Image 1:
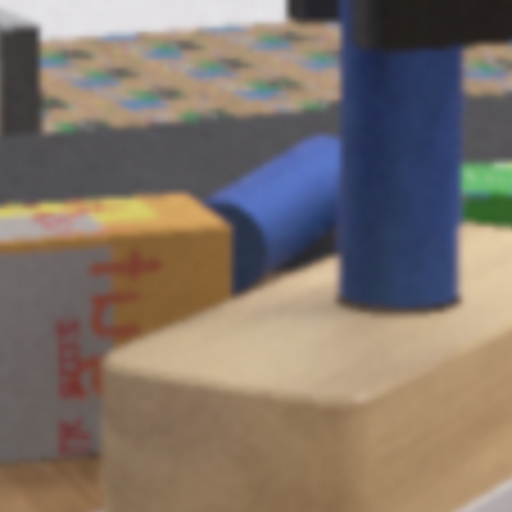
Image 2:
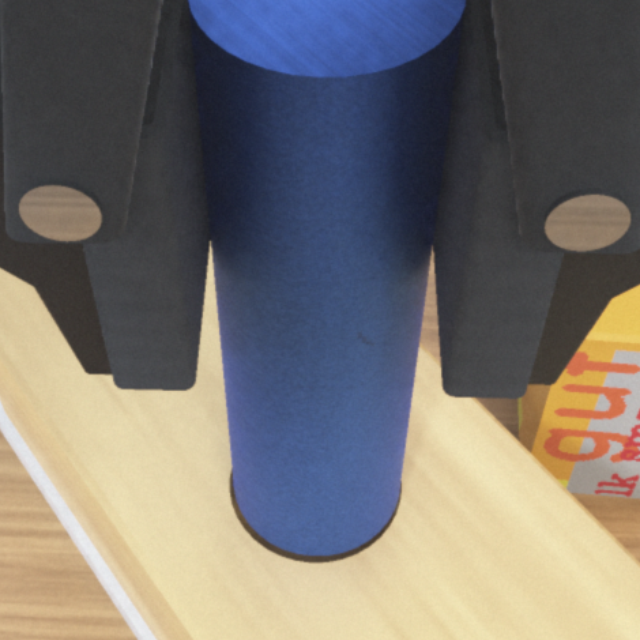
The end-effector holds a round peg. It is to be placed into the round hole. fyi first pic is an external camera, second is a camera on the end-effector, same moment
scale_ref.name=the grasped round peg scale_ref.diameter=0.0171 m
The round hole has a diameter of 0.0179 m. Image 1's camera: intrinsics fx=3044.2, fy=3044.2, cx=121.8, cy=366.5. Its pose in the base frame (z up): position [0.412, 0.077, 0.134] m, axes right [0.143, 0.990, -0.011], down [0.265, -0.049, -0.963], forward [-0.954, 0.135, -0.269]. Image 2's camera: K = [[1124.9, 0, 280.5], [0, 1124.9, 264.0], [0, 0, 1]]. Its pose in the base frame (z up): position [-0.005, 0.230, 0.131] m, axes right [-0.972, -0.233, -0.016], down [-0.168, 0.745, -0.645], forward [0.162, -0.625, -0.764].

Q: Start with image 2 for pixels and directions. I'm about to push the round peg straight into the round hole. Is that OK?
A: Yes. It's lined up and straight, so push it straight in.
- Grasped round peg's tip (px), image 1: (398, 292)
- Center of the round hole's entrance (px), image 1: (398, 299)
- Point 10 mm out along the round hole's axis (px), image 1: (399, 230)
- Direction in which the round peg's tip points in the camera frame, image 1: [0.01, 0.96, 0.27]
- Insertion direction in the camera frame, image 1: [0.01, 0.96, 0.27]
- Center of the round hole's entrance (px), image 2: (315, 482)
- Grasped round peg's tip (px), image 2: (316, 478)
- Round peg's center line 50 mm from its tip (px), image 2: (323, 116)
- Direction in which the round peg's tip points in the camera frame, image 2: [0.01, 0.64, 0.76]
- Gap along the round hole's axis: 1.0 mm
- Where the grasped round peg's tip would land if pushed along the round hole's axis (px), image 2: (316, 483)
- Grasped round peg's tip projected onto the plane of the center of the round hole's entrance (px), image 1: (398, 299)
